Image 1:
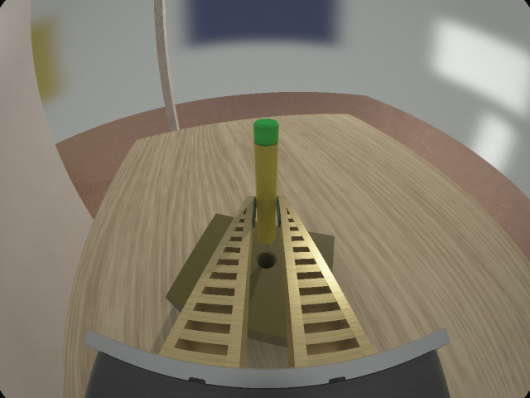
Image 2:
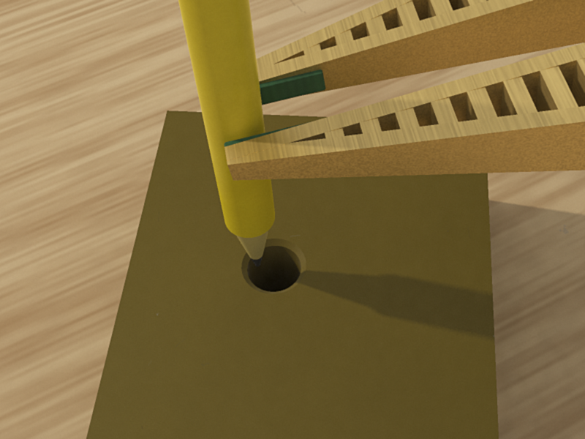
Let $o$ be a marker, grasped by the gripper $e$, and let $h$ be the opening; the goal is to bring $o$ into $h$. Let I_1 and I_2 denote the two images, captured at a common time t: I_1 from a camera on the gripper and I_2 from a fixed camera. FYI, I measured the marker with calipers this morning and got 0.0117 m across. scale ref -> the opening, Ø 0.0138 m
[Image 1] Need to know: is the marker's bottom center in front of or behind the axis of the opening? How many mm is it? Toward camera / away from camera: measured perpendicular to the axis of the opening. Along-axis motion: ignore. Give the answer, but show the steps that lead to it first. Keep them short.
Image 1: bottom at (266, 254), opening at (266, 260)
Image 2: bottom at (257, 264), opening at (273, 265)
Let g be the gap along the axis, d the offset away from image 1's camera, and s the offset to the right in image 1
s ≈ 0.2 mm
In image 1 it looks 4.1 mm out along the axis: 0.55 g + 0.84 d = 4.1
In image 2 it looks -4.0 mm across the axis (right is positive): -1.0 d - 0.04 s = -4.0
Solving: g = 1.4 mm, d = 4.0 mm
Final answer: Behind, 4.0 mm

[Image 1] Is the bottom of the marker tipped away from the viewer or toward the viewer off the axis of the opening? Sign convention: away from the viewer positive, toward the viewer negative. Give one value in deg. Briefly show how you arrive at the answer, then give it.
Bottom at (266, 254)
50 mm back along its center line: (266, 205)
If it were straight, that would be at (266, 205)
The difference has a component of 0.0 px away from the viewer
At about 1.13 px/mm, that's 0.0 / 1.13 = 0.0 mm
Its top leans asin(0.0 / 50) = 0° that way
Final answer: 0

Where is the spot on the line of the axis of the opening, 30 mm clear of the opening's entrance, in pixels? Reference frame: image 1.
(266, 234)

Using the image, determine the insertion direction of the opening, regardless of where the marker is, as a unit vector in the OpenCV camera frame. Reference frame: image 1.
[0.01, 0.77, 0.64]

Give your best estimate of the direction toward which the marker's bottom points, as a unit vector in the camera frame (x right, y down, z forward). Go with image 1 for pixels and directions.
[0.01, 0.77, 0.64]

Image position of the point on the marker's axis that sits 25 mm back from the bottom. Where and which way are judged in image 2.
(248, 207)

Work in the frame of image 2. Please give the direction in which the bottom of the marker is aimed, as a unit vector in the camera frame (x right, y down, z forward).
[0.05, 0.57, 0.82]

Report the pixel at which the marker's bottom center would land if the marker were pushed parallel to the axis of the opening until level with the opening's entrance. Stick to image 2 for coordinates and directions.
(258, 267)

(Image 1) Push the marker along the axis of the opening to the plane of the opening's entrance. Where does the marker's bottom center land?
(266, 256)
